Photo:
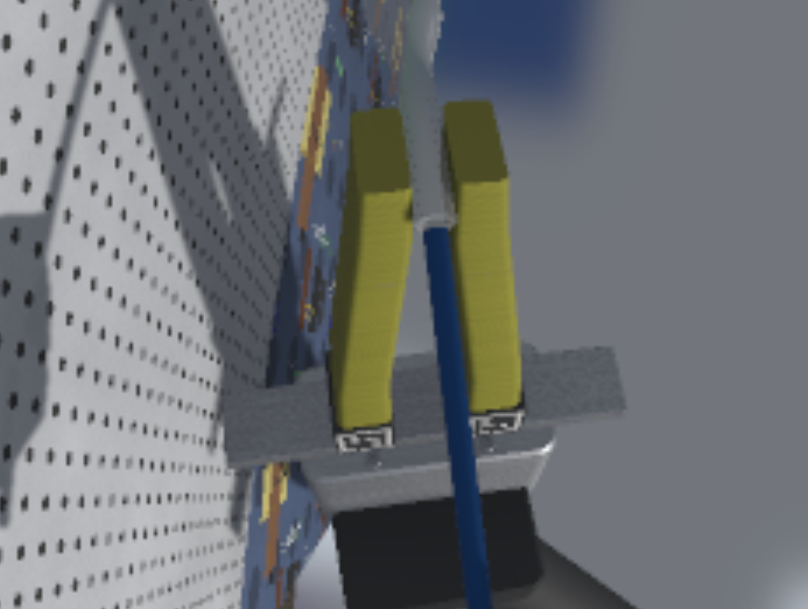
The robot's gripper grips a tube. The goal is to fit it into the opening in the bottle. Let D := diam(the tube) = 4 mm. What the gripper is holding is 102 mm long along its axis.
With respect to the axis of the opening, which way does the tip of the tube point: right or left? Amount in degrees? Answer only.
2° right

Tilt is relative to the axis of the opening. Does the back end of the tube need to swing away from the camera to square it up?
No

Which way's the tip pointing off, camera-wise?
Toward the camera.

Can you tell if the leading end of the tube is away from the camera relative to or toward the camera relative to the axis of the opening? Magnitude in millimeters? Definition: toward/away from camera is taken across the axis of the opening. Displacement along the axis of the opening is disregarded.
8.6 mm toward
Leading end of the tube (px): (435, 230)
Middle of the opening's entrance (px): (435, 224)
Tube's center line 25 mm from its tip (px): (453, 385)
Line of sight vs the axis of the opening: 65°
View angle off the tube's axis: 73°
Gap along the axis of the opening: 5.1 mm
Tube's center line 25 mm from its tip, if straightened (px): (457, 381)
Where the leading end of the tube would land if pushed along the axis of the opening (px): (431, 202)
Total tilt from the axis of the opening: 8°
